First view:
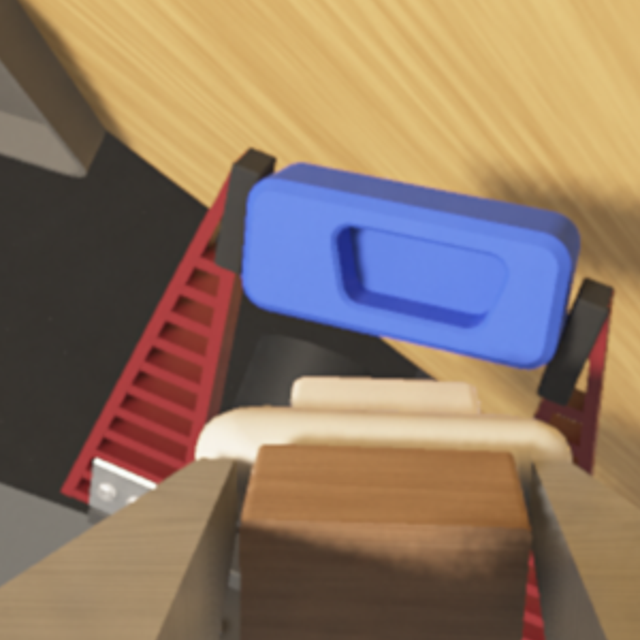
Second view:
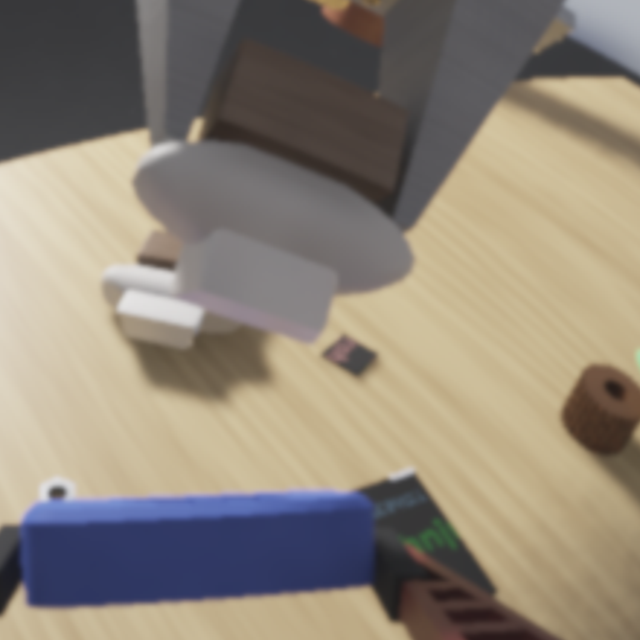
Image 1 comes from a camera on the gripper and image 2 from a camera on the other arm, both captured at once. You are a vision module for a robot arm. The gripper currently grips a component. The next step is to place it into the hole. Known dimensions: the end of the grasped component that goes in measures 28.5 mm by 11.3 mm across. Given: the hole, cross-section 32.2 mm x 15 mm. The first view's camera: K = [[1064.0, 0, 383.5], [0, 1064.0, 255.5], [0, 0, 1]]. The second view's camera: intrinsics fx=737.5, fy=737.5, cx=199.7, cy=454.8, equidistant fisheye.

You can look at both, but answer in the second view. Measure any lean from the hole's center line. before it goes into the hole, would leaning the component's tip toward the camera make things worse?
yes

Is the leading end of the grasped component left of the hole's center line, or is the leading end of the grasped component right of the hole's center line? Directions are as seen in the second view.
Right

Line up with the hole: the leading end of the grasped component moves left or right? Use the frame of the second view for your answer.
Left

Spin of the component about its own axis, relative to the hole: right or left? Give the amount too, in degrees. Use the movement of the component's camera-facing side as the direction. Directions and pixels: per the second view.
4.7° right

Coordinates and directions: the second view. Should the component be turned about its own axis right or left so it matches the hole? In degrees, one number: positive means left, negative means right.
+4.7

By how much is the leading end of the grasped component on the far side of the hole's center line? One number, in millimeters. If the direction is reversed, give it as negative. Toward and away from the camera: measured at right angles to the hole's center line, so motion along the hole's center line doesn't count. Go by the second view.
-8.9

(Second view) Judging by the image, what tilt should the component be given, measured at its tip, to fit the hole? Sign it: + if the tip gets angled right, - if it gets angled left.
16.2°
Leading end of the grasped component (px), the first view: (384, 410)
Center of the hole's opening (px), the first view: (414, 280)
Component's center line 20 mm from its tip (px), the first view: (384, 476)
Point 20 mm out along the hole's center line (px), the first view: (382, 318)
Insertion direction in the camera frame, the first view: [0.30, -0.30, 0.91]
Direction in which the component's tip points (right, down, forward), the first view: [0.00, -0.33, 0.94]
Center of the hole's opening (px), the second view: (215, 498)
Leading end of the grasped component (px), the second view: (252, 317)
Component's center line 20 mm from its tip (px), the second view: (279, 213)
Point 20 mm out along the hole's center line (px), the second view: (212, 387)
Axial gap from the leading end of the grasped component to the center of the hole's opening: 31.1 mm
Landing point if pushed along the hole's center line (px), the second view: (258, 500)
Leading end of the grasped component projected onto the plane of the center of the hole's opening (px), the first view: (434, 338)

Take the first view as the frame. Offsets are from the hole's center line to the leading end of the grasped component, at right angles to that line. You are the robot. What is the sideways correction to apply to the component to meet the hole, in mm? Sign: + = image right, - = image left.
-3.8 mm

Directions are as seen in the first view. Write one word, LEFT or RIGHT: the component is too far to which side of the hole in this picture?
RIGHT
